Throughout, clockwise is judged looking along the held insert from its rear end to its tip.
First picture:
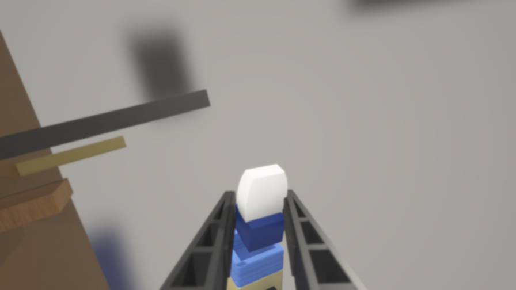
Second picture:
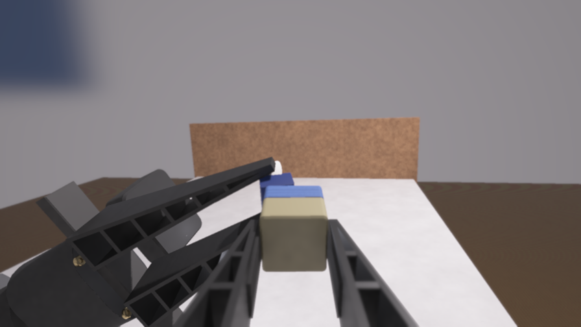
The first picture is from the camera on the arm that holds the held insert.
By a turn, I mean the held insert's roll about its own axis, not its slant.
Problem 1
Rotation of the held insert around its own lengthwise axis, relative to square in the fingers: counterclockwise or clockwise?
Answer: Counterclockwise
